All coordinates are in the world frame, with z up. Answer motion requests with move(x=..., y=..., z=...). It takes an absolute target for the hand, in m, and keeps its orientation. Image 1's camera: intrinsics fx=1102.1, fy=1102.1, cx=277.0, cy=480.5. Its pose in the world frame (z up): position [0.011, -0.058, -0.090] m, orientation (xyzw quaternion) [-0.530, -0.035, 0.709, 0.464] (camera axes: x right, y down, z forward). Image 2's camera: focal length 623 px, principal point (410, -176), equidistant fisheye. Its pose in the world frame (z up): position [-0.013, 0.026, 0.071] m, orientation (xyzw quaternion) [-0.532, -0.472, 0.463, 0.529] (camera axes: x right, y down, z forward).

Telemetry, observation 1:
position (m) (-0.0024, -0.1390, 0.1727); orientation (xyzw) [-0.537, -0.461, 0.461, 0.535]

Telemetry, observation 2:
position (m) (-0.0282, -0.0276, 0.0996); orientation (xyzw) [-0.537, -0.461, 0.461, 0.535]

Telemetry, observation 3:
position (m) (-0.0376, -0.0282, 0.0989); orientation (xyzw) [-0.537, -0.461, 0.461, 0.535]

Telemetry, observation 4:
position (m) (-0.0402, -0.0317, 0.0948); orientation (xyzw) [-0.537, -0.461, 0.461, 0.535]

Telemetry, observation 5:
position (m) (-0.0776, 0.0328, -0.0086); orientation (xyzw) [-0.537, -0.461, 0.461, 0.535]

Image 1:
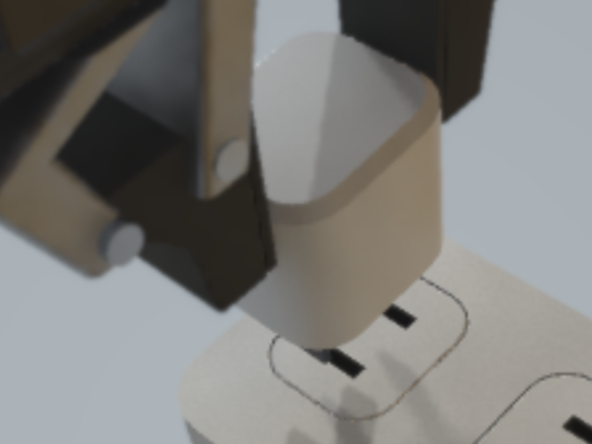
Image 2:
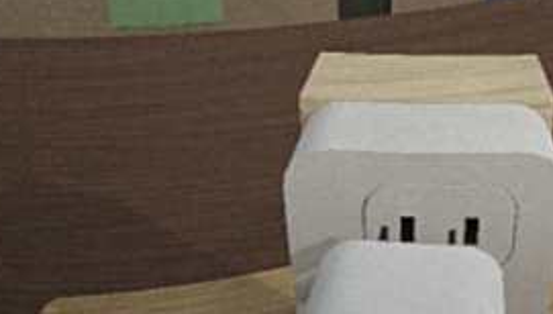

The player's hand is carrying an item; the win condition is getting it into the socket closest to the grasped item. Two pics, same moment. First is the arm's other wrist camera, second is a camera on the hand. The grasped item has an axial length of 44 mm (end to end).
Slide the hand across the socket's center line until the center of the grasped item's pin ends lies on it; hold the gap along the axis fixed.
move(x=-0.0770, y=0.0367, z=-0.0105)

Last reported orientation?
[-0.537, -0.461, 0.461, 0.535]

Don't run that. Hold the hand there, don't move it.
move(x=-0.0776, y=0.0328, z=-0.0086)
